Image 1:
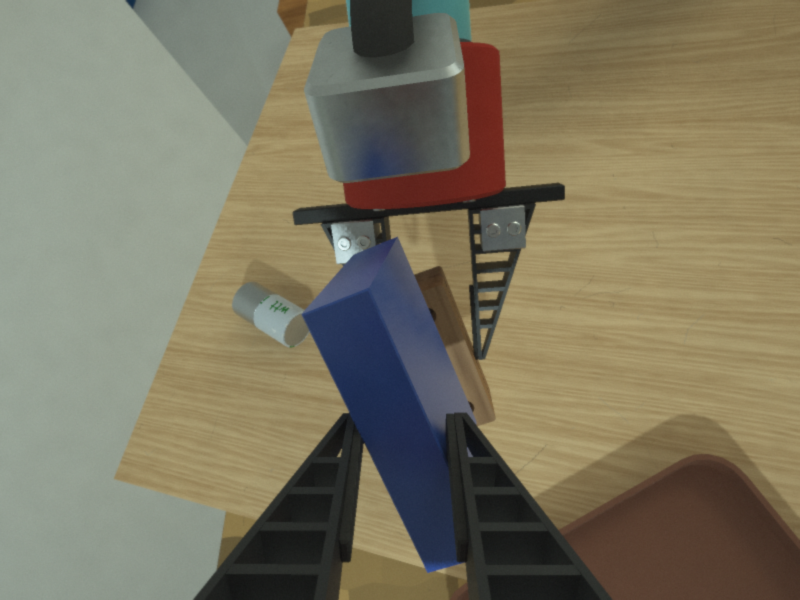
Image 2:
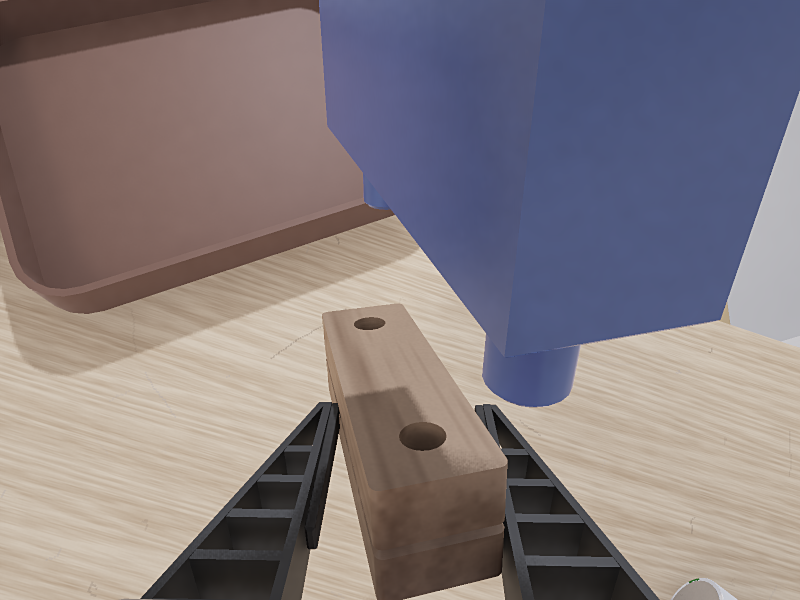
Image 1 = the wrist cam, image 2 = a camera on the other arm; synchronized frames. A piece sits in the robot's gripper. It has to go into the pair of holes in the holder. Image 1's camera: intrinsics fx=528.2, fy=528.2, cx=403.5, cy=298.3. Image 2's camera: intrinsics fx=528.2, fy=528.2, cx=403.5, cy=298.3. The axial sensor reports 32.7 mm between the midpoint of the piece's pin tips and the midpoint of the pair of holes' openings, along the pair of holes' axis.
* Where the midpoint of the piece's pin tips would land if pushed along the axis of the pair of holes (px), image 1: (419, 291)
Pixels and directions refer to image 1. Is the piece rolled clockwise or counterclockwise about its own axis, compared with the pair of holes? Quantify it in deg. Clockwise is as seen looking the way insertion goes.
2 degrees counterclockwise
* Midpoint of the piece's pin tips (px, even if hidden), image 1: (418, 329)
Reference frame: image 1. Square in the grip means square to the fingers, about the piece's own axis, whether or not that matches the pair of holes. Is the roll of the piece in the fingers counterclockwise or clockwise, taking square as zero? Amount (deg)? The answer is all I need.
23 degrees counterclockwise
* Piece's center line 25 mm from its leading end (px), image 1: (414, 358)
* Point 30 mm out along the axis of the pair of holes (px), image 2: (384, 223)
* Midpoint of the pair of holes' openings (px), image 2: (390, 368)
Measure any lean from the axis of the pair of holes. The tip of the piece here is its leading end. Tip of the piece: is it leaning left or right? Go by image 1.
Right.
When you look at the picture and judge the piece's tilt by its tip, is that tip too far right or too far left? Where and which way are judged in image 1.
The tip is too far right.
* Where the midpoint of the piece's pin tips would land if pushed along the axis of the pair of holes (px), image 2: (437, 482)
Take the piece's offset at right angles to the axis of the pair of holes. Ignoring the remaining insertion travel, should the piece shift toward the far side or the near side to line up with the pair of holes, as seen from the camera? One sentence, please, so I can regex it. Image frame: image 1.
It should shift toward the far side.
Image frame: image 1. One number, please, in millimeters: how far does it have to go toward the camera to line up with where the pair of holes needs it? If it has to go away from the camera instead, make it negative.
-33.4 mm
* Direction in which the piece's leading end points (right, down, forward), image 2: [0.00, 0.87, 0.49]
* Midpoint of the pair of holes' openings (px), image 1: (446, 364)
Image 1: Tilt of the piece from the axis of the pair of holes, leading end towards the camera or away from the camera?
Away
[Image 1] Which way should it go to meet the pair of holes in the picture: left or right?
Right
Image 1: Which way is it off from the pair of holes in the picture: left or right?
Left
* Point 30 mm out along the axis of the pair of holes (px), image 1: (450, 406)
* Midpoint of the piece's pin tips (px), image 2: (435, 265)
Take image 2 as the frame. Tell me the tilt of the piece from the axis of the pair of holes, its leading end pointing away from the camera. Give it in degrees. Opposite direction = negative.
8
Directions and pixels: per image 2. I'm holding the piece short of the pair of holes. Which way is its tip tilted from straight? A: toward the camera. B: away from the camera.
B
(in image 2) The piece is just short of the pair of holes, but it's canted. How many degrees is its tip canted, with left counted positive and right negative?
+2°
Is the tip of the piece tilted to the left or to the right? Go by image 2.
The tip is tilted to the left.
